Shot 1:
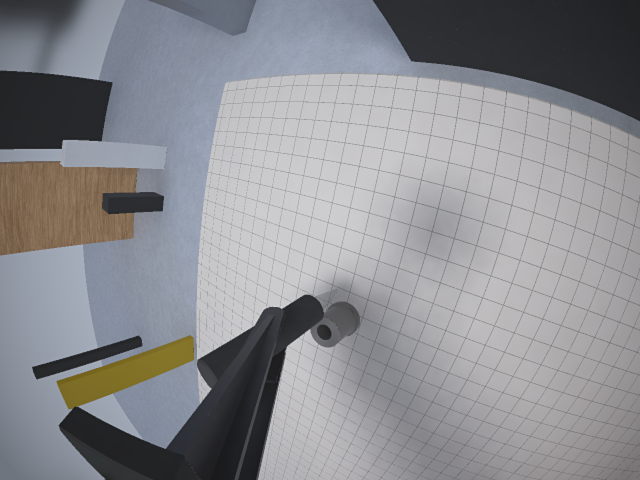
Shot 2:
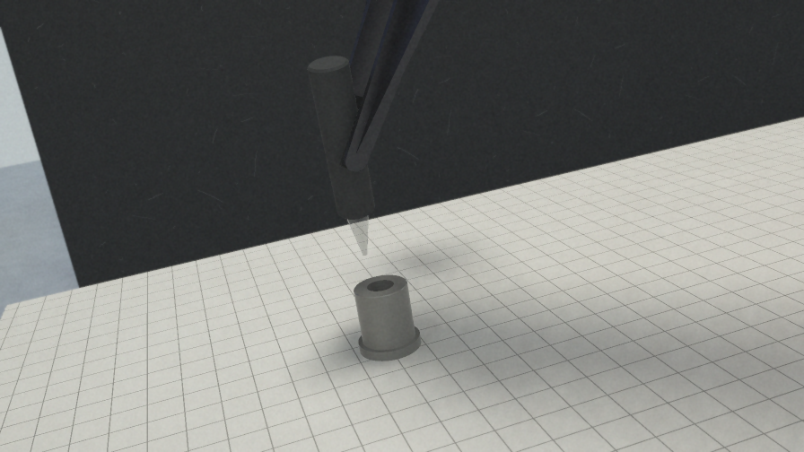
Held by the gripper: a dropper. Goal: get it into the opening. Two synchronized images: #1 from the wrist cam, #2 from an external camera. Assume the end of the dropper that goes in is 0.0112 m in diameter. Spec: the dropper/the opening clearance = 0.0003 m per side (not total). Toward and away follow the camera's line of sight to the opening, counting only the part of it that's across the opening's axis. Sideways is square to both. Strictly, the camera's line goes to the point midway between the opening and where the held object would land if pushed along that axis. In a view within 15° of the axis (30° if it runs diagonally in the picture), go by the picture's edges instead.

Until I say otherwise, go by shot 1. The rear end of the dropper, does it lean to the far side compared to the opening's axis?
yes
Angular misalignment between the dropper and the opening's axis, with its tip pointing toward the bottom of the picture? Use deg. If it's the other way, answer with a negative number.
-5
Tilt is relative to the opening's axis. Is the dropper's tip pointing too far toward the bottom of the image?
No
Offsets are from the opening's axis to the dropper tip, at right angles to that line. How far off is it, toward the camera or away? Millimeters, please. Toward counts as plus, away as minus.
+29 mm
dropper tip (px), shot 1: [336, 290]
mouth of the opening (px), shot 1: [324, 332]
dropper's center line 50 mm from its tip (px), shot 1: [280, 329]
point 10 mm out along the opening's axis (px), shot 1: [316, 337]
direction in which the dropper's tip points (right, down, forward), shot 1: [0.60, -0.28, 0.75]
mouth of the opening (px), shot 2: [380, 285]
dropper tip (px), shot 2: [365, 254]
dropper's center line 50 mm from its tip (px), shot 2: [346, 160]
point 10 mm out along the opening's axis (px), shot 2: [376, 264]
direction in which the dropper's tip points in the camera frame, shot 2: [0.14, 0.85, 0.51]
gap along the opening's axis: 3 mm
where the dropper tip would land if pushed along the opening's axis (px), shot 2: [365, 259]
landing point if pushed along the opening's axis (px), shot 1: [338, 289]
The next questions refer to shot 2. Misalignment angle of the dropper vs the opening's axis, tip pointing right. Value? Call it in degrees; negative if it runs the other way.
1
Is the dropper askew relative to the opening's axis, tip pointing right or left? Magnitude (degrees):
right, 1°
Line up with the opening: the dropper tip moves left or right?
right
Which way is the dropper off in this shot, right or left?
It's off to the left.
